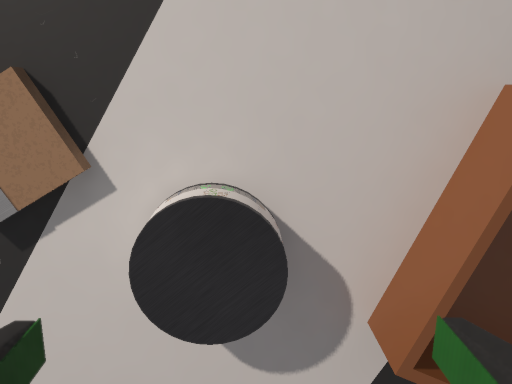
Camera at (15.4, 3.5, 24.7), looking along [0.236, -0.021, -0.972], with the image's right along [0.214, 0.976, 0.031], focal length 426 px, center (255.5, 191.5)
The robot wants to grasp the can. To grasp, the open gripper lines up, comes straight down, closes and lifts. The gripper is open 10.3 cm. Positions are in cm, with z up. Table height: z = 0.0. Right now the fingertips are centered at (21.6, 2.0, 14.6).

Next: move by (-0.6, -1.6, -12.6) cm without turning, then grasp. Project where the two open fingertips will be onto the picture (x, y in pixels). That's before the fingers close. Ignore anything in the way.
(116, 203) and (304, 203)

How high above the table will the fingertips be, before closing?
2.0 cm

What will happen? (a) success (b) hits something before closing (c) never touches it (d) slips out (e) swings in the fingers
d

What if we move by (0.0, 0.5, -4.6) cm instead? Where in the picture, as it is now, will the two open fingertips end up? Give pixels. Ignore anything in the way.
(112, 265) and (392, 264)

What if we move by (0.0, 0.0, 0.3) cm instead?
(37, 347) and (440, 343)

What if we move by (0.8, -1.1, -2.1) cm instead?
(49, 332) and (376, 329)

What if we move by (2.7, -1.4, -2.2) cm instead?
(58, 381) and (371, 377)

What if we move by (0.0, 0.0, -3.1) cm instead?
(86, 285) and (393, 284)
